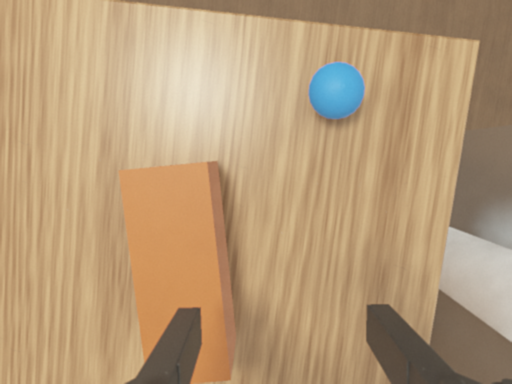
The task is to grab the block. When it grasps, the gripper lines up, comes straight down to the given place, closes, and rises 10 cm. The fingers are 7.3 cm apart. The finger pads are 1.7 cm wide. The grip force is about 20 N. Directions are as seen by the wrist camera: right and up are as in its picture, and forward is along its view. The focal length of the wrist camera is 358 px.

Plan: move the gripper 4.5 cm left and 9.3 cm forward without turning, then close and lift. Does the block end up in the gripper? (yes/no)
no

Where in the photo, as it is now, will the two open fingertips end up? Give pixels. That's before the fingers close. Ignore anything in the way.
[157, 275] and [260, 273]

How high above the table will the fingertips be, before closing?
2.2 cm

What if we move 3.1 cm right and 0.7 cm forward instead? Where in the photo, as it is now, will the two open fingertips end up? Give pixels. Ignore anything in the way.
[270, 319] and [428, 317]

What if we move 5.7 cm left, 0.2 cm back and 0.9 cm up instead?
[71, 306] and [237, 304]

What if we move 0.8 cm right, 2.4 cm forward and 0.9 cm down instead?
[223, 325] and [366, 322]

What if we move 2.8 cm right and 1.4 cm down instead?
[265, 355] and [429, 353]

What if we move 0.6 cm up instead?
[201, 312] and [366, 309]

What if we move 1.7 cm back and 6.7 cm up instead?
[195, 172] and [379, 168]

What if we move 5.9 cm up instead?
[201, 192] and [366, 189]

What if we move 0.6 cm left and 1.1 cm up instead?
[187, 300] and [351, 297]
